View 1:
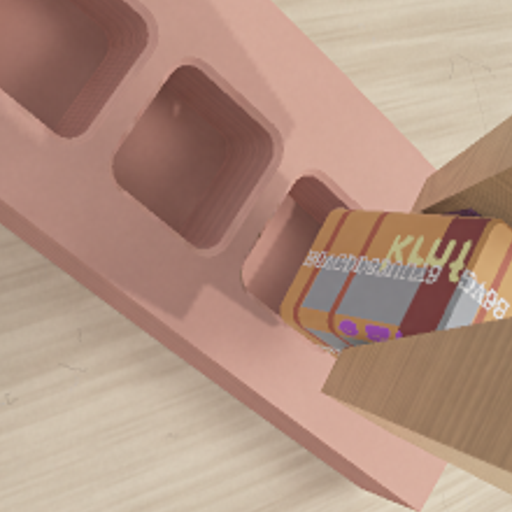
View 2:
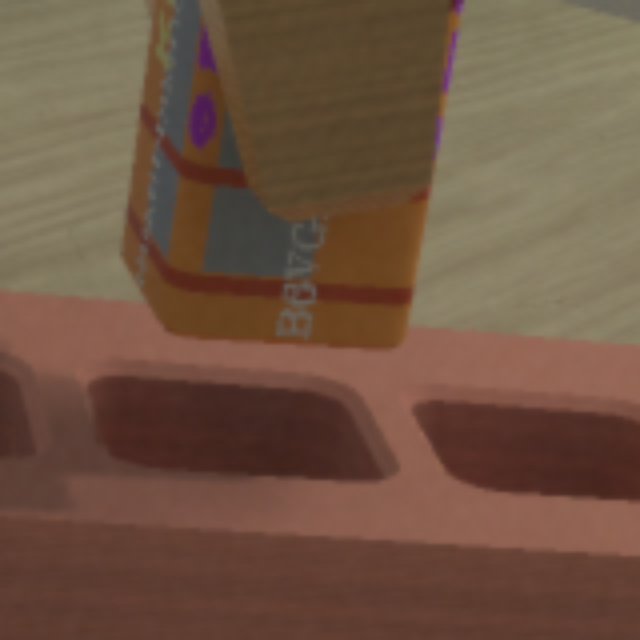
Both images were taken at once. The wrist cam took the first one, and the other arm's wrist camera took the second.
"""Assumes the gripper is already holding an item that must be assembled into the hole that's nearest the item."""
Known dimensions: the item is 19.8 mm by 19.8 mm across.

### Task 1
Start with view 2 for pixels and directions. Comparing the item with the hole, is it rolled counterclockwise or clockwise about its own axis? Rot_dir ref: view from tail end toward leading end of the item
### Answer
counterclockwise
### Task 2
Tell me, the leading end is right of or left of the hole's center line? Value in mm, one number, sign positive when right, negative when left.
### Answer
0.6
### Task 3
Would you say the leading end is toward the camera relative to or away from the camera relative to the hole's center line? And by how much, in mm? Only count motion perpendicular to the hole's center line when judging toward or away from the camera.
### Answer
toward, 4.7 mm
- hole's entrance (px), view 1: (318, 261)
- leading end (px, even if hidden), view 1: (346, 290)
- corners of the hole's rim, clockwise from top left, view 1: (308, 166), (392, 245), (328, 354), (237, 279)
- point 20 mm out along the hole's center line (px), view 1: (397, 271)
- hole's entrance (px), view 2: (235, 418)
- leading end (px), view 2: (259, 304)
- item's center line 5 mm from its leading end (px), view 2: (268, 244)
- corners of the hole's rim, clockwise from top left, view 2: (84, 360), (341, 380), (394, 479), (116, 460)
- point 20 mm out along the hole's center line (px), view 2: (270, 187)
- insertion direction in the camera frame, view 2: [-0.18, 0.93, 0.33]
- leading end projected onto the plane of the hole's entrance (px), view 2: (239, 439)
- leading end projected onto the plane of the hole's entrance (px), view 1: (303, 283)
